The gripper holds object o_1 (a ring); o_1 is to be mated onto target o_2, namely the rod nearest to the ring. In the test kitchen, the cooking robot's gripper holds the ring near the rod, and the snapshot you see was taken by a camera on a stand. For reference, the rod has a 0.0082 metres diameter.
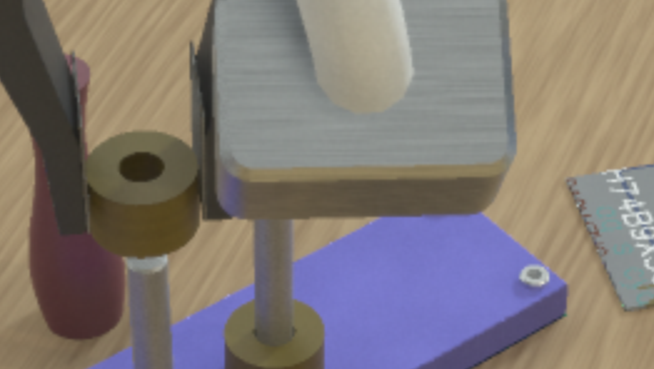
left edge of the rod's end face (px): (129, 258)
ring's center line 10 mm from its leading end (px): (142, 183)
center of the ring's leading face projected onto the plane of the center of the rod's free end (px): (146, 257)
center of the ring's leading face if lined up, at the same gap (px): (144, 221)
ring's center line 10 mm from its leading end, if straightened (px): (142, 183)
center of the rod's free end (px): (146, 257)
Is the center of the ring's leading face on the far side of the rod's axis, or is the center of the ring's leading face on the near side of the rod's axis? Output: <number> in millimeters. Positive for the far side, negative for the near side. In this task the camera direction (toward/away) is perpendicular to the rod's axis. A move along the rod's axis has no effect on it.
0
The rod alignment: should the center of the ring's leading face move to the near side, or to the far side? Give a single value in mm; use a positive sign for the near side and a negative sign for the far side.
0
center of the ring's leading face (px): (144, 221)
